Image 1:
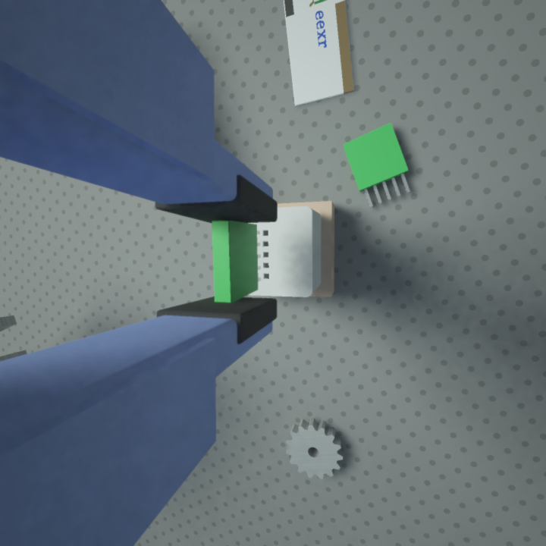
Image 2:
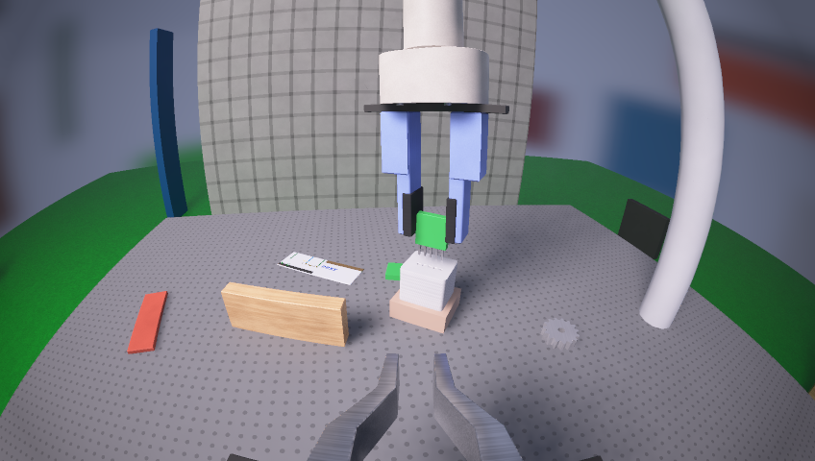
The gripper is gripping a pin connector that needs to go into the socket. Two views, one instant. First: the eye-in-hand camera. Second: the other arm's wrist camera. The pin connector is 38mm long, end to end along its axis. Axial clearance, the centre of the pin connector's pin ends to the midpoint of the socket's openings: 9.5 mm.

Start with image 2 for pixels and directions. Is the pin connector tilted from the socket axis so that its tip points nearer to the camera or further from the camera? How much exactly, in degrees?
0°
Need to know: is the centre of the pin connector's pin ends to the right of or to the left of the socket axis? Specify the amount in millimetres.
left, 0.1 mm
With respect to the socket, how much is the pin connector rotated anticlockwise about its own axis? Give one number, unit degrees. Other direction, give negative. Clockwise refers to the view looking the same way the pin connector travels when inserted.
0
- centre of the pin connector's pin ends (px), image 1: (259, 256)
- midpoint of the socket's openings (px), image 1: (266, 254)
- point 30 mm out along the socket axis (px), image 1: (242, 258)
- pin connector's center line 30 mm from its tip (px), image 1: (231, 260)
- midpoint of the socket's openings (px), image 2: (429, 266)
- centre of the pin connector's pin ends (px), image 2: (430, 257)
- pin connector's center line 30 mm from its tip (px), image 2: (433, 224)
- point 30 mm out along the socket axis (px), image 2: (432, 234)
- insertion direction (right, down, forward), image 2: [-0.04, 0.91, 0.42]
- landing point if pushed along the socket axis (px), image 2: (429, 266)
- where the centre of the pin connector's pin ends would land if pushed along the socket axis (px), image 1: (265, 254)
